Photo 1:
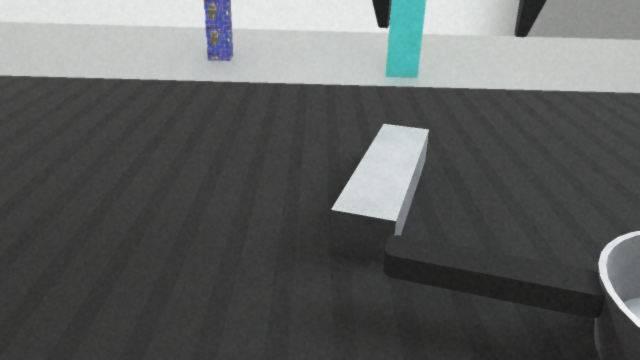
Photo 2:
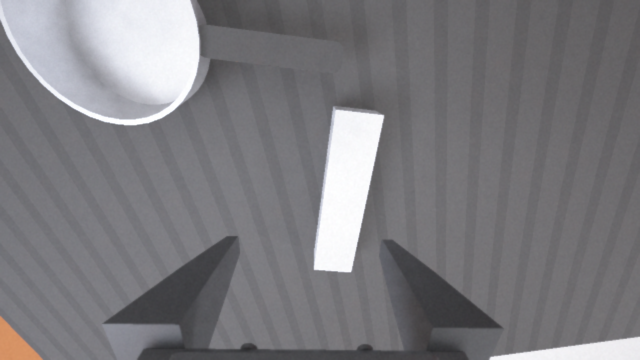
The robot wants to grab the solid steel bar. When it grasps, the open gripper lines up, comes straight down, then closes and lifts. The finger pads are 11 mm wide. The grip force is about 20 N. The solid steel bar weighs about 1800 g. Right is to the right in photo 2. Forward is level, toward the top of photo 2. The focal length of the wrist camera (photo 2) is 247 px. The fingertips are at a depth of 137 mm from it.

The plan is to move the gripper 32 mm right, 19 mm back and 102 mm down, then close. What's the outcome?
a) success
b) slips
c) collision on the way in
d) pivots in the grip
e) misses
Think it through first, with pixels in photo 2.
Open fingertips: (306, 193) and (386, 196)
Their height above the table: 36 mm
Way in: clear.
Between the pads: nothing. They close 4 mm short of it.
Answer: e

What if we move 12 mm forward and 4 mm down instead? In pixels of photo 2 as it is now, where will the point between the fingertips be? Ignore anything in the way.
(310, 222)

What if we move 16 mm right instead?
(338, 245)
